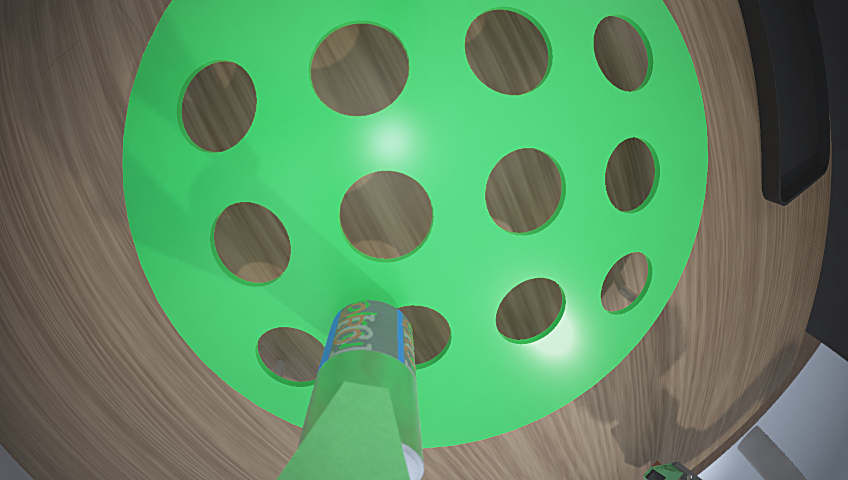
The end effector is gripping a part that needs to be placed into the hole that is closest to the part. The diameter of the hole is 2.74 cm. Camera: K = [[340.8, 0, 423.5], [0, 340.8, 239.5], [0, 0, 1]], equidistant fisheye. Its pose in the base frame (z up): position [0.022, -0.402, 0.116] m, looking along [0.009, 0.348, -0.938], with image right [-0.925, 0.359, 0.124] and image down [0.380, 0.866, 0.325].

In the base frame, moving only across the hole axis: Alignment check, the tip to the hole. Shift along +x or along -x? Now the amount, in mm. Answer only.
-x, 10.0 mm
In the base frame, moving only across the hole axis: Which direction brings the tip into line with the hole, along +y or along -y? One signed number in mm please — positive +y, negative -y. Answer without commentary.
+10.3
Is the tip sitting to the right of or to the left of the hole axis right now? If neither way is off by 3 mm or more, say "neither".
left
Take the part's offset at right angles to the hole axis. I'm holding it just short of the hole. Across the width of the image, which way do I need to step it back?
To the right.
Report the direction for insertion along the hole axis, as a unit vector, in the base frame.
[0.00, 0.00, -1.00]
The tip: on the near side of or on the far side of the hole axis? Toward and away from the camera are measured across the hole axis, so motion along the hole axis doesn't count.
near side
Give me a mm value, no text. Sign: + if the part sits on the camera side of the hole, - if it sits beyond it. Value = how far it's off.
6.2
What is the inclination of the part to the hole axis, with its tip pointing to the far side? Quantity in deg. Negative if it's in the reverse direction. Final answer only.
0
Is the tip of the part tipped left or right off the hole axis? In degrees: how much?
right, 3°
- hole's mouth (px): [411, 340]
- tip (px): [371, 335]
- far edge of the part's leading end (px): [375, 366]
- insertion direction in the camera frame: [-0.12, -0.32, 0.94]
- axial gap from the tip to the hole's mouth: 4.5 mm
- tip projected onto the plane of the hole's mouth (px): [371, 327]
